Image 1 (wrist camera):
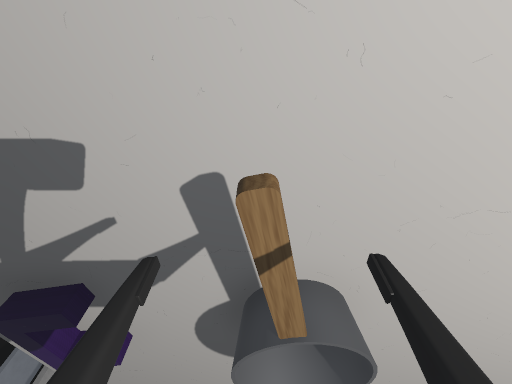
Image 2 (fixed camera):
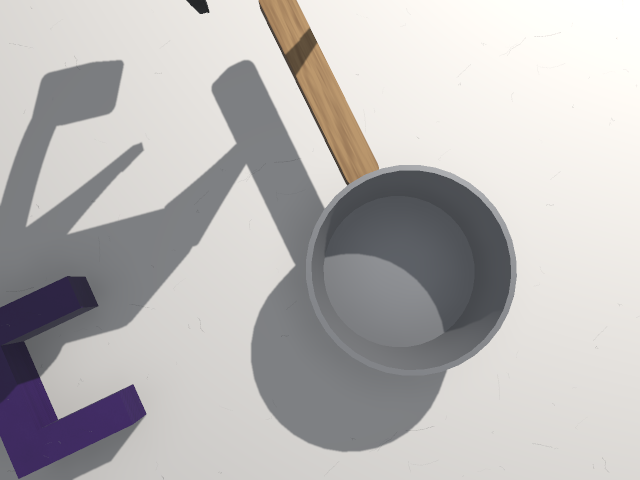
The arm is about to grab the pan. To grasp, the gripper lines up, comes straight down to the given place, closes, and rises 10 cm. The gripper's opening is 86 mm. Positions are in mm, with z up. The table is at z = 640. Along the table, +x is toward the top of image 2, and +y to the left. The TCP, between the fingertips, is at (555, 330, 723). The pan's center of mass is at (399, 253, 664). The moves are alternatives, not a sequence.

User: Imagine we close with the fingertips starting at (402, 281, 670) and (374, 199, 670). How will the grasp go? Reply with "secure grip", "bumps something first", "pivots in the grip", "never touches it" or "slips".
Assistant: bumps something first

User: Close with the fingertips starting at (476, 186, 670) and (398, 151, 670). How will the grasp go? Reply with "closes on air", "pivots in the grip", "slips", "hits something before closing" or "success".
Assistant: closes on air

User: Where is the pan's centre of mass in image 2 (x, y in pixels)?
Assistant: (396, 257)
